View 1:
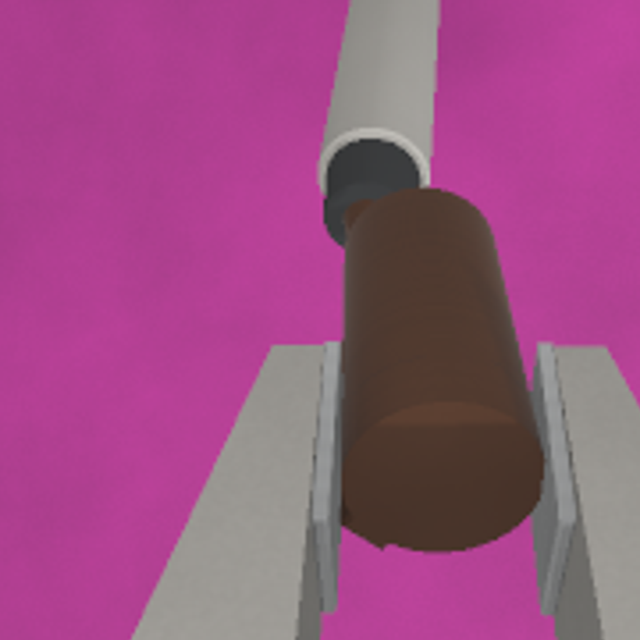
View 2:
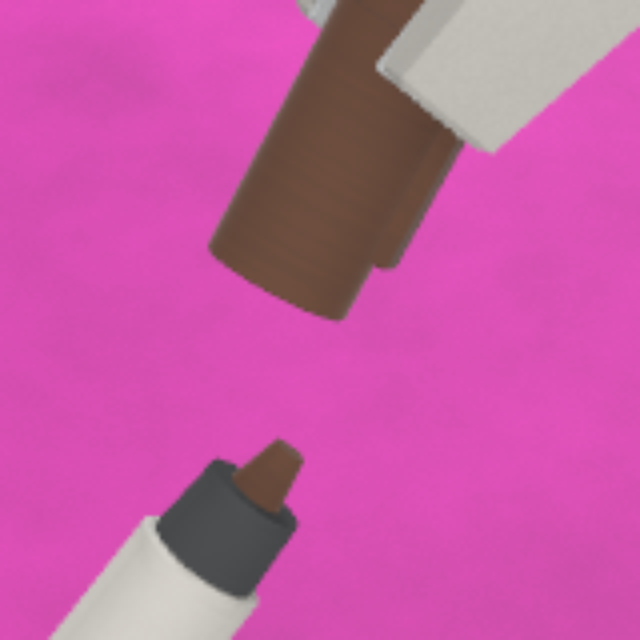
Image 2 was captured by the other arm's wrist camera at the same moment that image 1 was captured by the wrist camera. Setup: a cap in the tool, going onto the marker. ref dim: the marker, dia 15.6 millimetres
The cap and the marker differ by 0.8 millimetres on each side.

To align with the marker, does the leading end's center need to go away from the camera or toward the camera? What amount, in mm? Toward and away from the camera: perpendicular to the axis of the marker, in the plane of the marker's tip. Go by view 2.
toward, 0.8 mm

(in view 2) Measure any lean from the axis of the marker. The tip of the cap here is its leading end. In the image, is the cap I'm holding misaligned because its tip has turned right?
Yes

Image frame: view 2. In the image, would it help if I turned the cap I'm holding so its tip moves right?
No

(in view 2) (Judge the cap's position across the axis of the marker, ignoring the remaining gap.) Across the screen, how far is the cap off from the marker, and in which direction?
14.8 mm to the left

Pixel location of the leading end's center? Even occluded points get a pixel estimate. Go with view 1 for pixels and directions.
[419, 254]

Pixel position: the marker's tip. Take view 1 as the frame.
[364, 249]

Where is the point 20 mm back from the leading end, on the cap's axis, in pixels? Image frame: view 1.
[429, 343]

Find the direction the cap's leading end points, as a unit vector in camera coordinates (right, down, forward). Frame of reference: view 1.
[-0.02, -0.59, 0.81]

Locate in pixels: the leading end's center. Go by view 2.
[275, 283]

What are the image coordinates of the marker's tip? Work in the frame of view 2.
[290, 450]

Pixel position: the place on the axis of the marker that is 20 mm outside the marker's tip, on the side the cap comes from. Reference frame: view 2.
[386, 330]

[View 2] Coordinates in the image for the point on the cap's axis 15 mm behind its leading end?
[331, 180]

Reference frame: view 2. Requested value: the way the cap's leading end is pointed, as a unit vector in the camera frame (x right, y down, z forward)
[-0.48, 0.86, 0.18]

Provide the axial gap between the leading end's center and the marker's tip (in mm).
15.7 mm

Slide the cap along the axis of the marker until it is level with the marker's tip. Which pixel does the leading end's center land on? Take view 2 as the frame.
[201, 378]

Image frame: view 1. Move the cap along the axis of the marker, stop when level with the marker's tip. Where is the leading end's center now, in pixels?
[424, 185]
